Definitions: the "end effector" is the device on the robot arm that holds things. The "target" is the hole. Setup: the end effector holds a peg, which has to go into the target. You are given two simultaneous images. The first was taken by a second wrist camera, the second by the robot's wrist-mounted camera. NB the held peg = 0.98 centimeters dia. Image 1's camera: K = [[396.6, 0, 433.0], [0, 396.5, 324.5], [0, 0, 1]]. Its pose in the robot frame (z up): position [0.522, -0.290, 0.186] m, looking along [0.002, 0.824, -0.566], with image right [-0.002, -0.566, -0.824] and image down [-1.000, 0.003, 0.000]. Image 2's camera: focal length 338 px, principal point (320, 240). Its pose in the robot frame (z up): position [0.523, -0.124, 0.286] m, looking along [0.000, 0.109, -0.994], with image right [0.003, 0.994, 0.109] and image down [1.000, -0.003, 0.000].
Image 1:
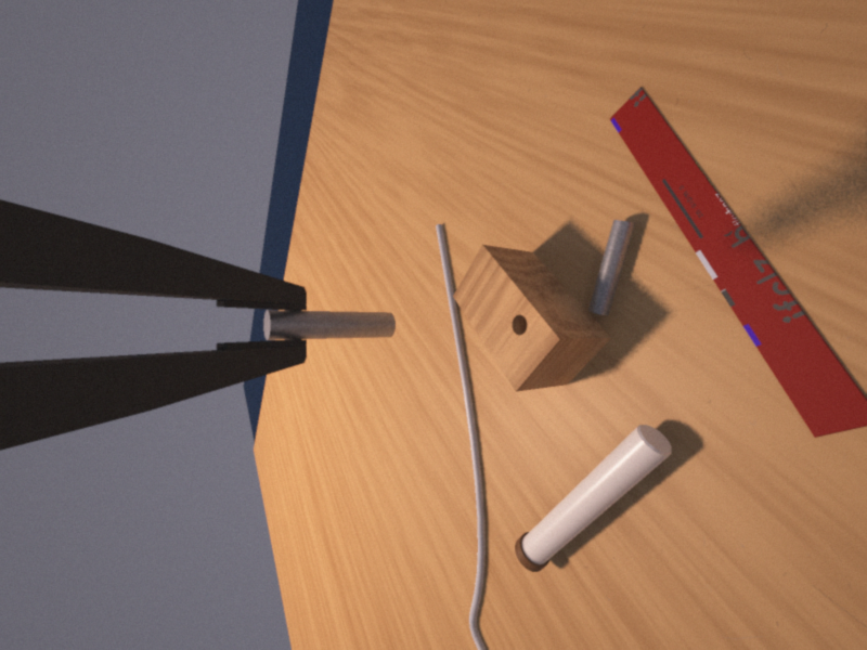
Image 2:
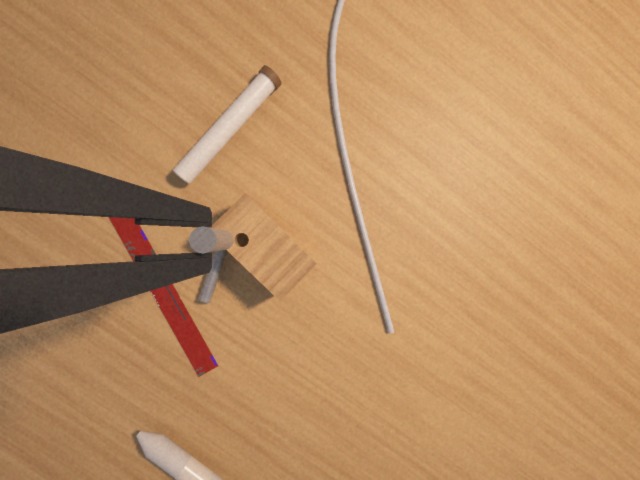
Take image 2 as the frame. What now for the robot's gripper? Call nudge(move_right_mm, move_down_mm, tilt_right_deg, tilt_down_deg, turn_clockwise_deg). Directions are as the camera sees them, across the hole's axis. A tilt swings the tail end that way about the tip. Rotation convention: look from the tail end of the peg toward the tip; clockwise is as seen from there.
nudge(0.1, 0.0, 0, 0, 0)
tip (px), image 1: (389, 324)
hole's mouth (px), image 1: (519, 324)
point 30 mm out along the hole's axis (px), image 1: (472, 324)
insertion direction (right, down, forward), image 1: [0.82, 0.00, 0.57]
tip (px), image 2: (223, 240)
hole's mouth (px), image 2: (241, 240)
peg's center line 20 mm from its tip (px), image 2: (216, 240)
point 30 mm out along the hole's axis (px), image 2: (235, 240)
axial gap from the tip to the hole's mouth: 7.2 cm
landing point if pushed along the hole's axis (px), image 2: (241, 240)
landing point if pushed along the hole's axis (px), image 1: (519, 324)
